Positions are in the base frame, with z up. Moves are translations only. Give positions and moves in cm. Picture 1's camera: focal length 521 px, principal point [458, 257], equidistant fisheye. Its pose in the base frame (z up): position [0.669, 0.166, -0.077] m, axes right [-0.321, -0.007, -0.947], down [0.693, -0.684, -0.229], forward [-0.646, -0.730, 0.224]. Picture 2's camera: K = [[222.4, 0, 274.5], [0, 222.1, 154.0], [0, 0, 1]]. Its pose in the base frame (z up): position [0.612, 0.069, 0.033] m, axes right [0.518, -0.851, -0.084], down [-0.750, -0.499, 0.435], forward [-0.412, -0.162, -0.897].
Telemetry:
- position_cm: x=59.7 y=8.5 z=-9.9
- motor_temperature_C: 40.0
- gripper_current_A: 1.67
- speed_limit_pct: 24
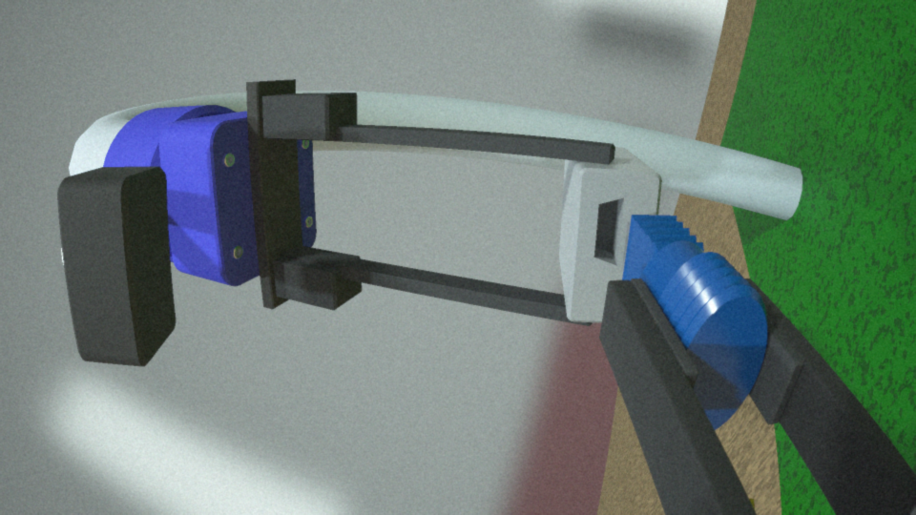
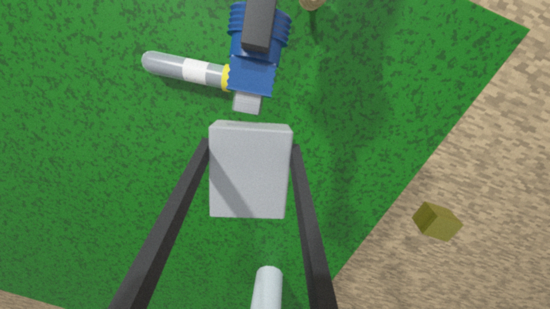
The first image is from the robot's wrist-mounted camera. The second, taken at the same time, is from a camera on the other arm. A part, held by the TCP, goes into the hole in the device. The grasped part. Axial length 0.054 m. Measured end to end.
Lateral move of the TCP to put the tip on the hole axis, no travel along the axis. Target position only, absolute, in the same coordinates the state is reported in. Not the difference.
x=59.8 y=8.6 z=-9.3
